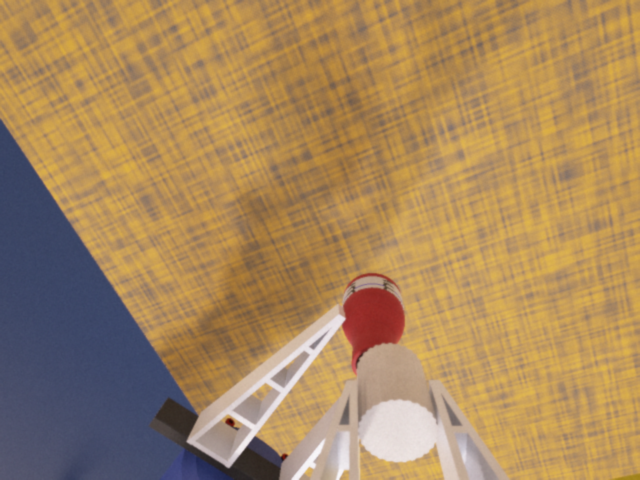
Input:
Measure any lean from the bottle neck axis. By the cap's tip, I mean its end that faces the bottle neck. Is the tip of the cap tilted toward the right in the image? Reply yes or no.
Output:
no

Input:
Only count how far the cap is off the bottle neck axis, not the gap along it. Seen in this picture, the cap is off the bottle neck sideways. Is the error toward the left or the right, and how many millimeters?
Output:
Toward the right, 5 mm
